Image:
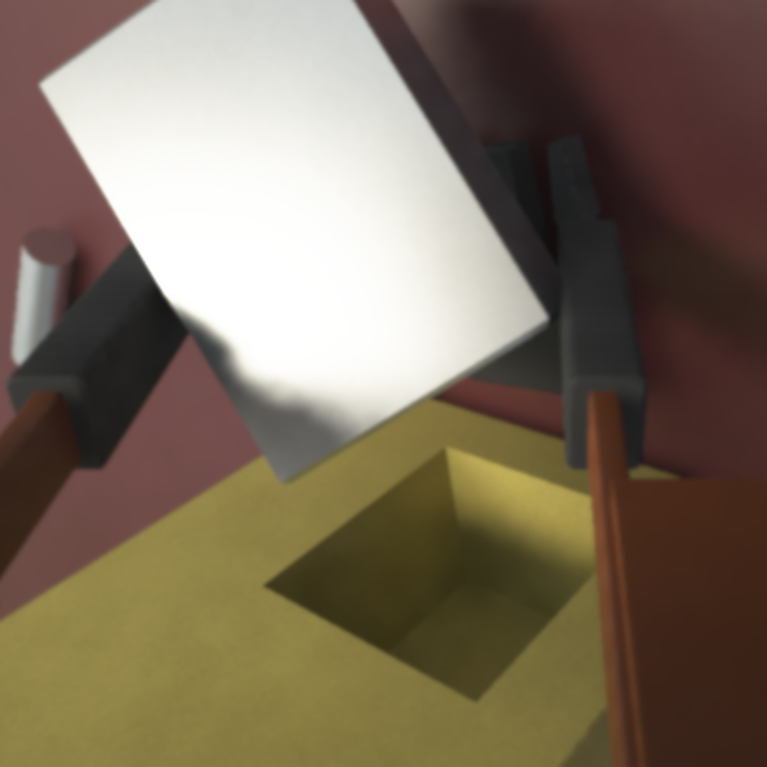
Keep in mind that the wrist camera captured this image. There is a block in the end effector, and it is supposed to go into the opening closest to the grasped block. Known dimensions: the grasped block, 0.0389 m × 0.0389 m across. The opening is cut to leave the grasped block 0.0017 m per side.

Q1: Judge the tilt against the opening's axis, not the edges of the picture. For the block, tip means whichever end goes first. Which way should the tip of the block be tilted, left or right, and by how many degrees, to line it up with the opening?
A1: Left, 22 degrees
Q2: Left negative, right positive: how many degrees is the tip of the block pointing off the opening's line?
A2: 22°
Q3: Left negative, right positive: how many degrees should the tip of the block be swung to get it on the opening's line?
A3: -22°
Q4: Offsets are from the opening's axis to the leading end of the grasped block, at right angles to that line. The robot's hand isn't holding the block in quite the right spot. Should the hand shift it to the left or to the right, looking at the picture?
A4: It should shift it to the left.
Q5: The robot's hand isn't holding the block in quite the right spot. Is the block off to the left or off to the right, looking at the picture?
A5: It's off to the right.
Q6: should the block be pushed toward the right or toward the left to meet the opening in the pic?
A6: toward the left
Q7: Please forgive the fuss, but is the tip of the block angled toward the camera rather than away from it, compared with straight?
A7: Yes
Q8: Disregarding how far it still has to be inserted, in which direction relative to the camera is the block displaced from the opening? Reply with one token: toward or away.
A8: toward
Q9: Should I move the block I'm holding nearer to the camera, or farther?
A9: I should move it farther.
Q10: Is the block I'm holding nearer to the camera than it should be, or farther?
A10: It's nearer than it should be.
